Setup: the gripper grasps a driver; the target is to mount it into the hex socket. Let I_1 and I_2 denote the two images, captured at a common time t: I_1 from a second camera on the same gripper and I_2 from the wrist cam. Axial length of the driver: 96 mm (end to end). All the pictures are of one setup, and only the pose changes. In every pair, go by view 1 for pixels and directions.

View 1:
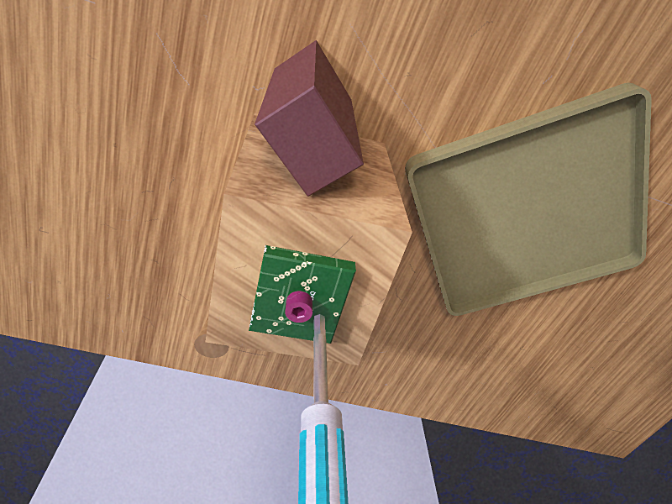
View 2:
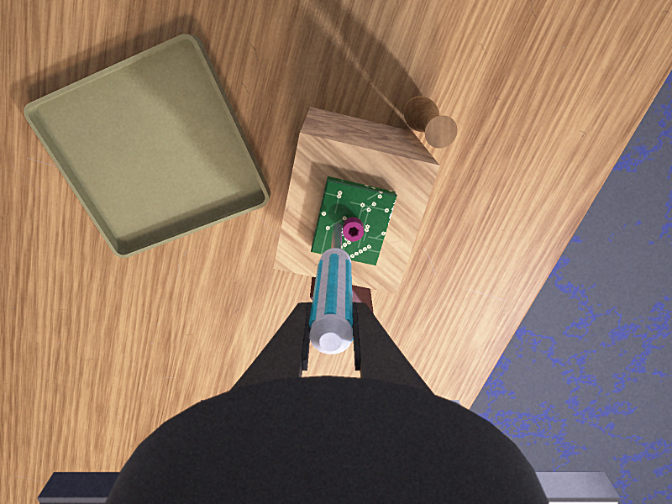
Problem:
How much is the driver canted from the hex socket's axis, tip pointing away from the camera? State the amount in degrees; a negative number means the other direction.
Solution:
-2

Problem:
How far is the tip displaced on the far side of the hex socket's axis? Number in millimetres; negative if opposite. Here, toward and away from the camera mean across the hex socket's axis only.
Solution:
+2

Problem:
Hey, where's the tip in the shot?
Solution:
(319, 317)

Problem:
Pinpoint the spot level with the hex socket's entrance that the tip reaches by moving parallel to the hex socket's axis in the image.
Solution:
(319, 317)

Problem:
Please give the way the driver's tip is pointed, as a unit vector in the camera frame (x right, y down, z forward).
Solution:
[-0.05, -0.60, 0.80]

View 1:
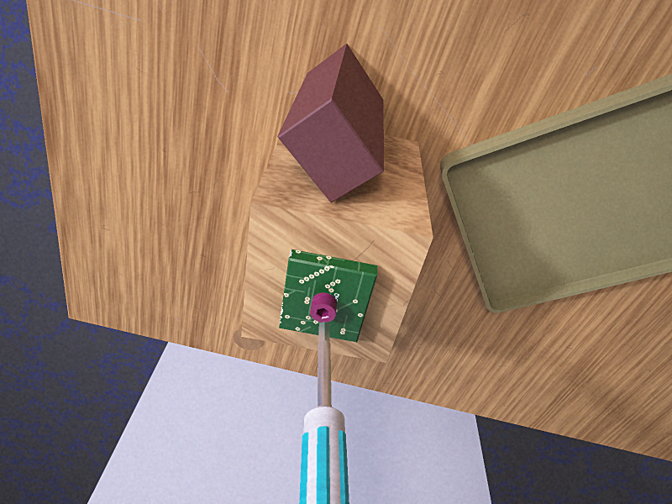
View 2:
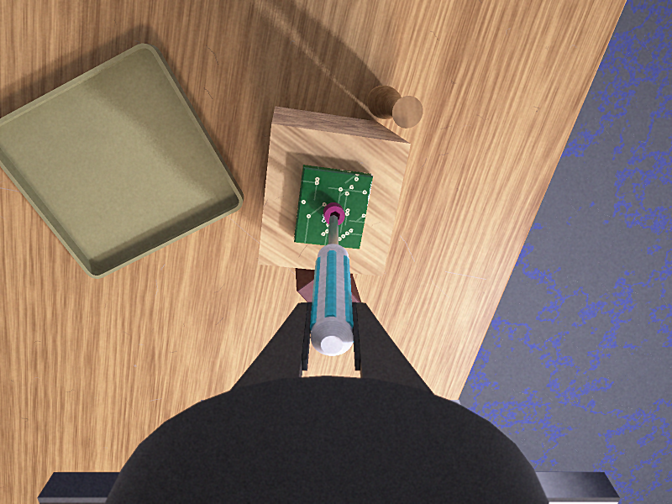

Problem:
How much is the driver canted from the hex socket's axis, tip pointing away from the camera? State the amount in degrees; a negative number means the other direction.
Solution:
+3

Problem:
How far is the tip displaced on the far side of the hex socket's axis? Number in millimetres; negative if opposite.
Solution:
0

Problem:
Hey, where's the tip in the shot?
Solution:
(324, 325)

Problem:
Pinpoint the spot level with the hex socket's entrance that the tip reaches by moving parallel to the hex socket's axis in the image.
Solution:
(325, 314)

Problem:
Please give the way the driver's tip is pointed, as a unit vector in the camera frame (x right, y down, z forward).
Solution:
[-0.02, -0.56, 0.83]

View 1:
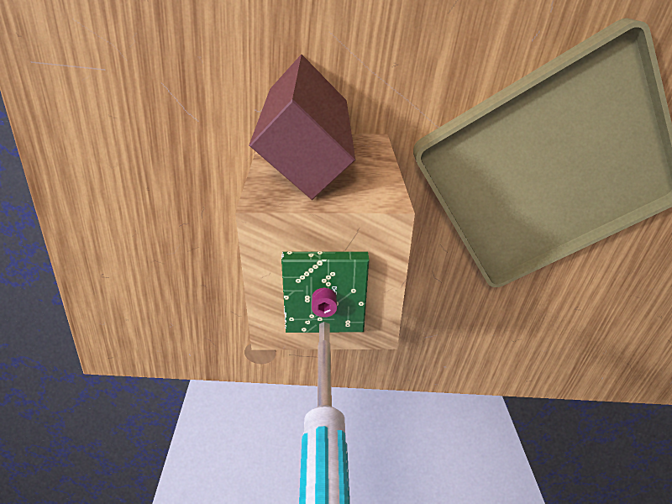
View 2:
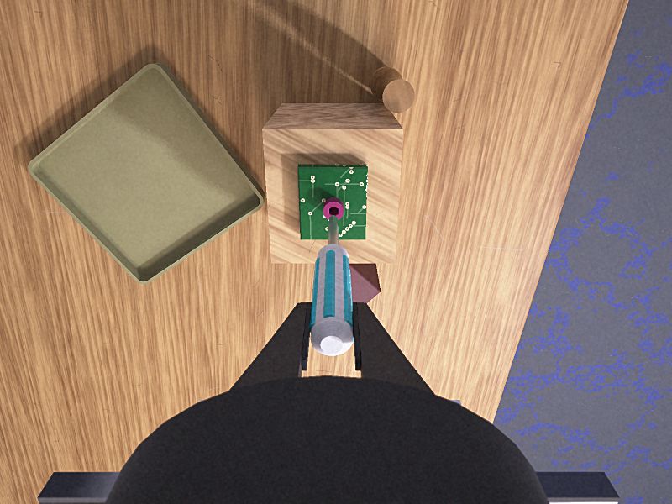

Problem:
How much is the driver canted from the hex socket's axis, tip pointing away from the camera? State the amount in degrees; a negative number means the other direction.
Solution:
0

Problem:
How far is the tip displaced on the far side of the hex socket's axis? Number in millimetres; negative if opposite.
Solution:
0

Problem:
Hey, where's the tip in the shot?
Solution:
(324, 325)

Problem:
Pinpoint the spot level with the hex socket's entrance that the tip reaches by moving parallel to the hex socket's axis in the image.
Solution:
(324, 307)

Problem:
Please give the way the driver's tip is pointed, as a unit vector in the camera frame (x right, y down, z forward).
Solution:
[-0.02, -0.56, 0.83]

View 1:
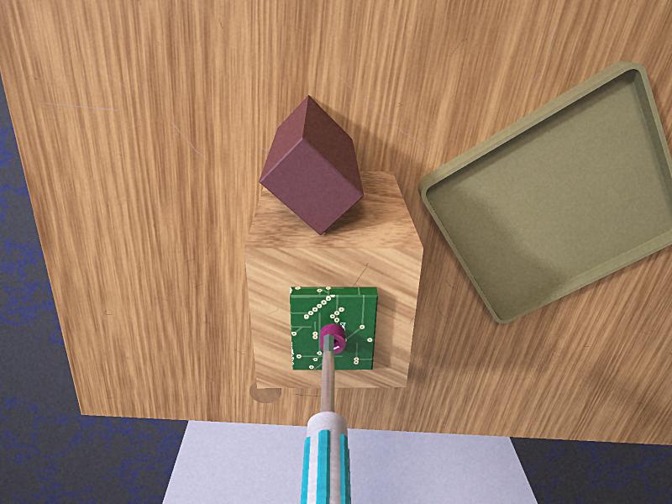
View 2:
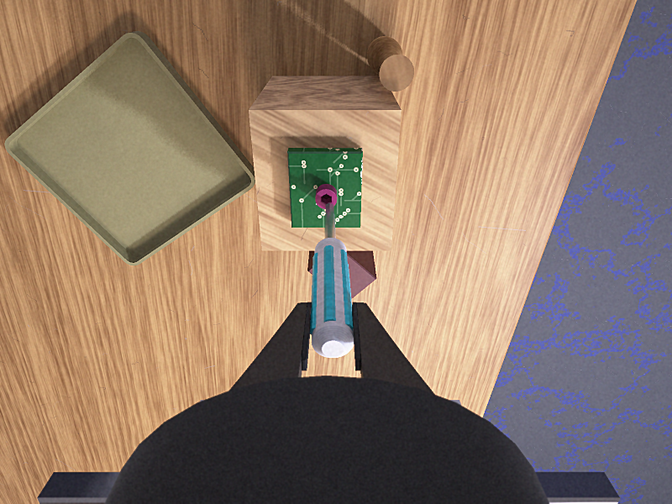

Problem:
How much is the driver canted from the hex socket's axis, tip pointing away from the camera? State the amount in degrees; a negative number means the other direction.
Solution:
0

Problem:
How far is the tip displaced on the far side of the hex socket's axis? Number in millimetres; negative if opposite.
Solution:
-4

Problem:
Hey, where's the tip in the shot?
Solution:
(328, 337)

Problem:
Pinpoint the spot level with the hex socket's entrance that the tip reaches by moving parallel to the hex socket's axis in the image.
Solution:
(328, 337)

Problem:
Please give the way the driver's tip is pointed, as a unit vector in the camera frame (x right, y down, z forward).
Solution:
[0.00, -0.49, 0.87]
